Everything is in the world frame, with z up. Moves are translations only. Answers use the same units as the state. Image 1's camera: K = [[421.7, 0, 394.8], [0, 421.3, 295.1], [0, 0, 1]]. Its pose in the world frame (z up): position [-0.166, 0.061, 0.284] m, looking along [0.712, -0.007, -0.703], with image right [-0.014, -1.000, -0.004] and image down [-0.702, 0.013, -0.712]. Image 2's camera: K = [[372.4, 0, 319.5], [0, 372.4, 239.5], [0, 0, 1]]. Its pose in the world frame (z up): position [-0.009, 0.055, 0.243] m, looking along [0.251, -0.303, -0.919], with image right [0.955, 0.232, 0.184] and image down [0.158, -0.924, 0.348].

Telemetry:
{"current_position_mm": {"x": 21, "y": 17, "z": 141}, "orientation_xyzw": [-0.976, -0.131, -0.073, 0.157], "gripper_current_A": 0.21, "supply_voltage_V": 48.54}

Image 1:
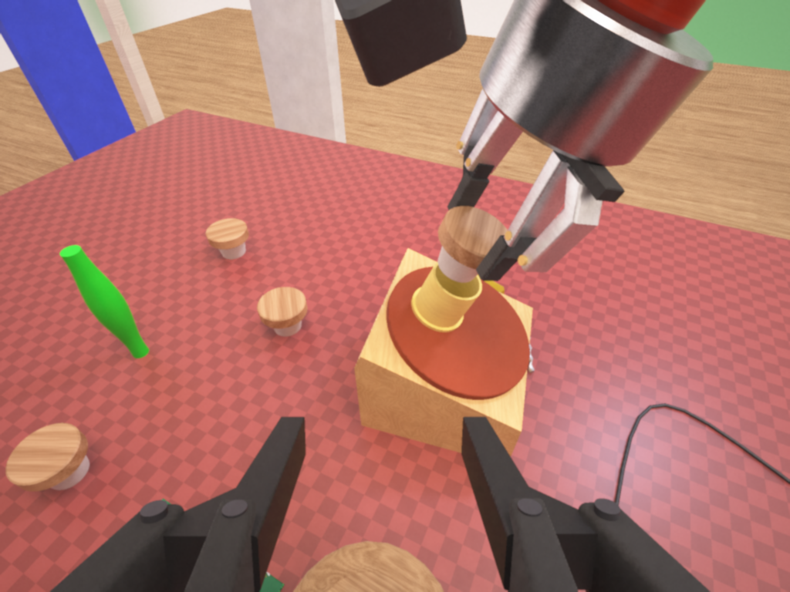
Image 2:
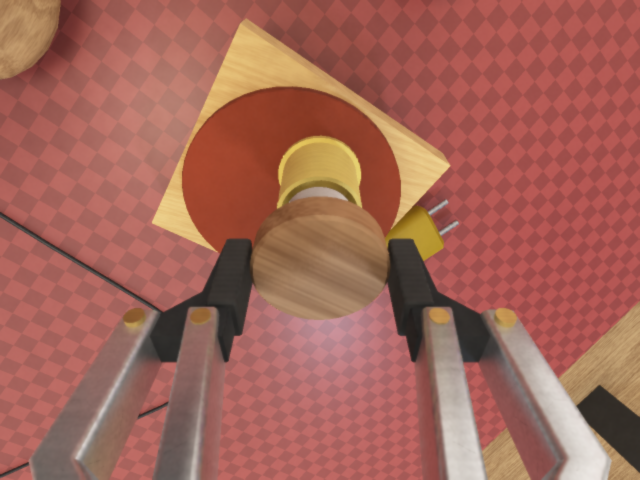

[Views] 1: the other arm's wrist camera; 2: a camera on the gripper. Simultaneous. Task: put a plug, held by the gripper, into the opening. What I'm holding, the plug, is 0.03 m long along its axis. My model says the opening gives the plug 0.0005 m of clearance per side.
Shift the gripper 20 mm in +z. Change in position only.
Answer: {"x": 0, "y": 0, "z": 20}

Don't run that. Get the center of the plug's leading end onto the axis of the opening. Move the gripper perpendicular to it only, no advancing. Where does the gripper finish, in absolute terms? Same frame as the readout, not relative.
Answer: {"x": 23, "y": 11, "z": 139}
